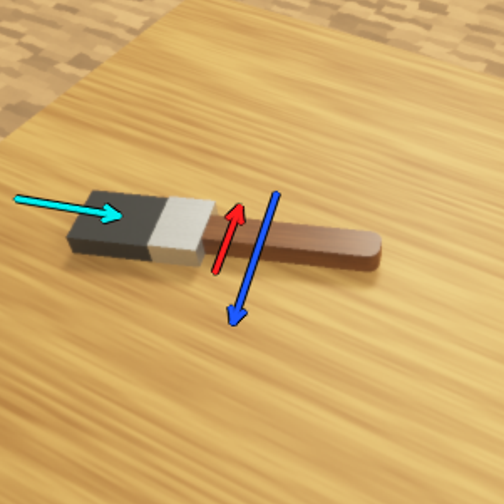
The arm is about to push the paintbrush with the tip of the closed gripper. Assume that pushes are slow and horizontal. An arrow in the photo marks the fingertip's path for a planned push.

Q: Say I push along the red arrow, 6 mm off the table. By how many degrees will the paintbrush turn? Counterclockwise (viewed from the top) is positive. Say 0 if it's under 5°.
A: 29
